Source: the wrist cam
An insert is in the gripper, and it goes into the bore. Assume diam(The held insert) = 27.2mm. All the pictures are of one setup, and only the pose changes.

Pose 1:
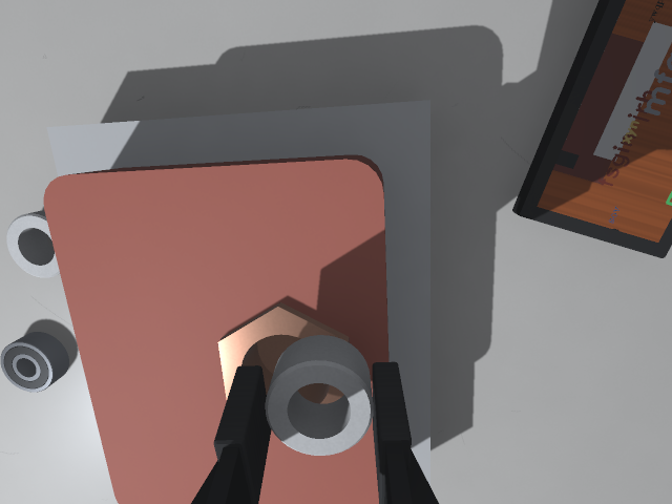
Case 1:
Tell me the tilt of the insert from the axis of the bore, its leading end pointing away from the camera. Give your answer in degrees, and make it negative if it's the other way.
3.0

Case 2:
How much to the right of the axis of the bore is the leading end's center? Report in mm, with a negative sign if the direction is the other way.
10

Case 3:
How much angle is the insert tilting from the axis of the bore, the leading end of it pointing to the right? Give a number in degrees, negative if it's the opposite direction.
-4.5
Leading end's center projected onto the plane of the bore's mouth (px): (324, 368)
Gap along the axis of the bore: 6 mm

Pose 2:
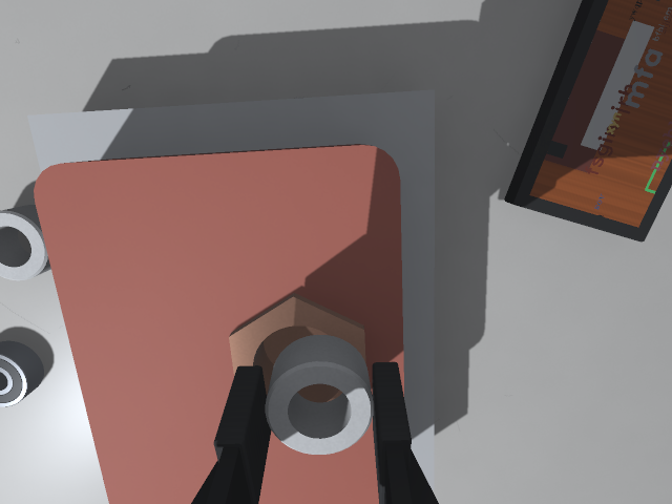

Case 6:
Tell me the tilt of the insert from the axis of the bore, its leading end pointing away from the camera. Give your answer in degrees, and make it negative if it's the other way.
-0.4

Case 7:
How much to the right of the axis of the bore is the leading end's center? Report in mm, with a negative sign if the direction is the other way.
6

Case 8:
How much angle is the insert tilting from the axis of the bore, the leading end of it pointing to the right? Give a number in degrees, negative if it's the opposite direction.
-1.7
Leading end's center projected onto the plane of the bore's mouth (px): (321, 368)
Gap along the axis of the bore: 5 mm

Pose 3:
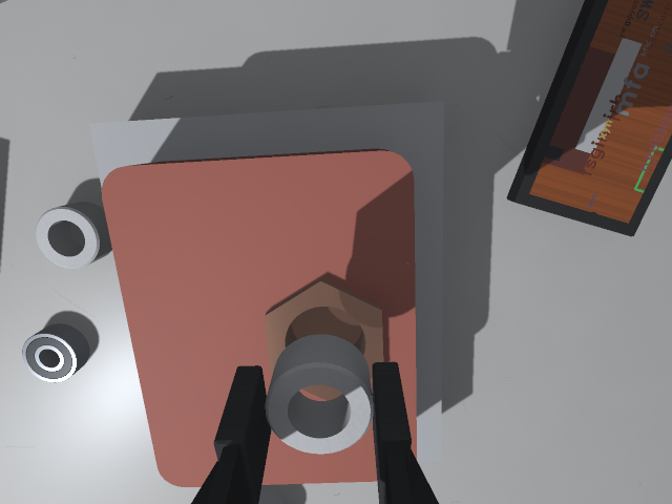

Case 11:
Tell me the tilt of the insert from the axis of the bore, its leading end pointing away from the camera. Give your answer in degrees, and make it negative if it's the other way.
-1.9

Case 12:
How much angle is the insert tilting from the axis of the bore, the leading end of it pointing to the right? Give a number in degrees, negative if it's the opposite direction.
-0.9
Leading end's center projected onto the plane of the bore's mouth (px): (325, 337)
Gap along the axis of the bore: 24 mm
